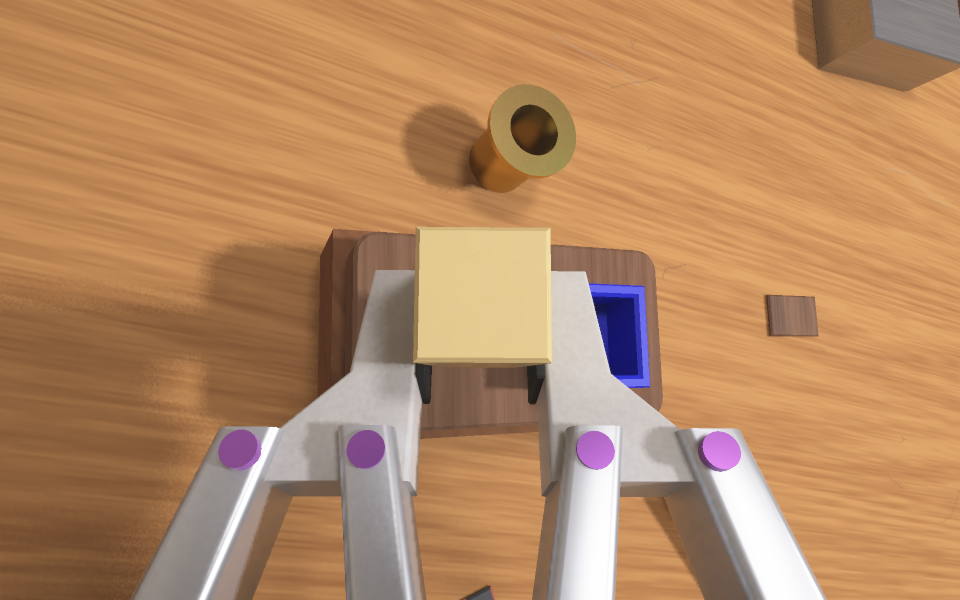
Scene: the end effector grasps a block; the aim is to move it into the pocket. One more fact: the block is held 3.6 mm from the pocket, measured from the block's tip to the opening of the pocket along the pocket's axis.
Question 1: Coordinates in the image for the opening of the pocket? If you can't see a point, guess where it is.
[604, 335]
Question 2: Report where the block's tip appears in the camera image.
[478, 329]
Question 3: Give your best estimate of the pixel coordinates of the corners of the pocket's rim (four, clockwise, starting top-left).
[568, 294], [635, 297], [640, 375], [571, 376]
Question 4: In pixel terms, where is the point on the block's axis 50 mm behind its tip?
[482, 294]
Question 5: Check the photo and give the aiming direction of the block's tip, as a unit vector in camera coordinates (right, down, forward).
[-0.01, 0.13, 0.99]
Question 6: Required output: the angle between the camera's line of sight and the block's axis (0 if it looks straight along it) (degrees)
4°
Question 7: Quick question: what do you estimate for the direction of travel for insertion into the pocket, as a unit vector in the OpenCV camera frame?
[-0.36, 0.13, 0.92]
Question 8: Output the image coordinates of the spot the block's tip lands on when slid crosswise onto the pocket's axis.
[614, 334]
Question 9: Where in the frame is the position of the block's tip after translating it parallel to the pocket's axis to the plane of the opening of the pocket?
[472, 330]
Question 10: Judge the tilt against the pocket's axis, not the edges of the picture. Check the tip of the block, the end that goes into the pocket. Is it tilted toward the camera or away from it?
Away from it
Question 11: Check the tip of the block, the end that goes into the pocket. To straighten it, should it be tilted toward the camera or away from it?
Toward the camera
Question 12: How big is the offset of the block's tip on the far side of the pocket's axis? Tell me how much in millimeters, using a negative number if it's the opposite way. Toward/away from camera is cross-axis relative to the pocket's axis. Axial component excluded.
-30.9
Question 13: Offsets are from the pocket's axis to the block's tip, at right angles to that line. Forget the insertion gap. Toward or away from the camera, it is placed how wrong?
Too much toward the camera
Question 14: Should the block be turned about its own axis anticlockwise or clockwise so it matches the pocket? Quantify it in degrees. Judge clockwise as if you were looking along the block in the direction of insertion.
anticlockwise, 1°
